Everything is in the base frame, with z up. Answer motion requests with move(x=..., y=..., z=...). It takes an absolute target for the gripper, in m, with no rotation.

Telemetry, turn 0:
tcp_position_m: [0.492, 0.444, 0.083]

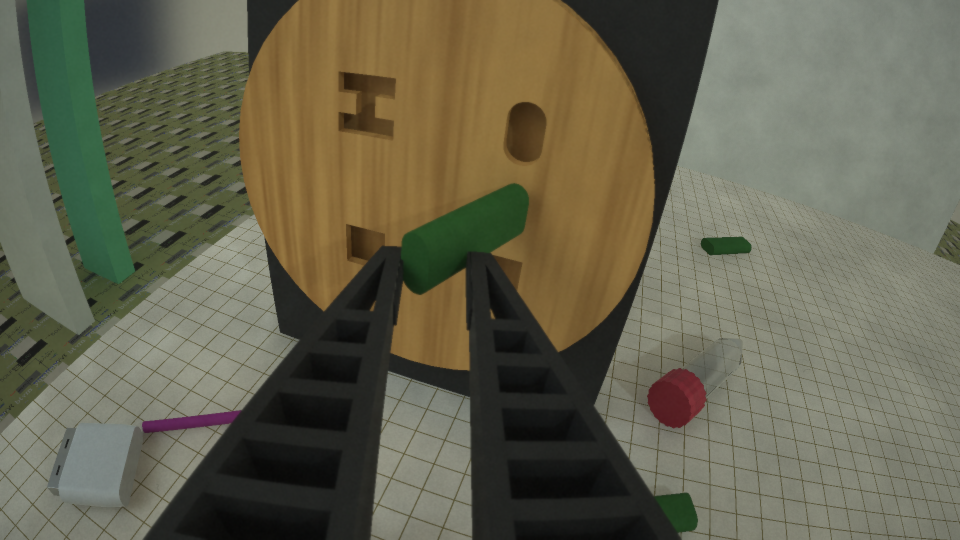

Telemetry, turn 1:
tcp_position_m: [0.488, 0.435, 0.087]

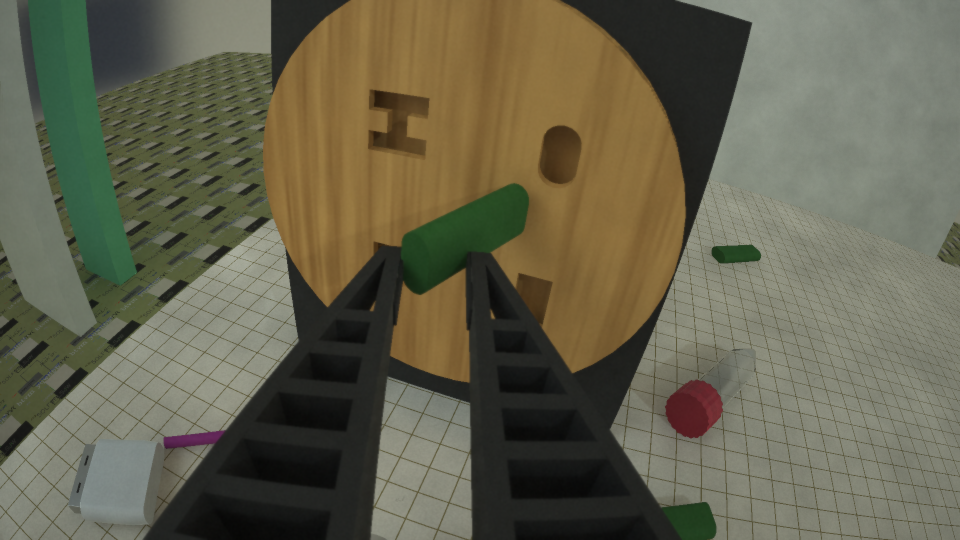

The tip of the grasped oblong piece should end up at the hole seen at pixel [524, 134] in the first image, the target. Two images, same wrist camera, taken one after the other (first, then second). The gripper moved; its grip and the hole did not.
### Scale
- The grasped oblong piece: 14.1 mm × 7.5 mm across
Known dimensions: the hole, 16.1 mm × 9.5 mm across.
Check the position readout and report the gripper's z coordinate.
0.087 m
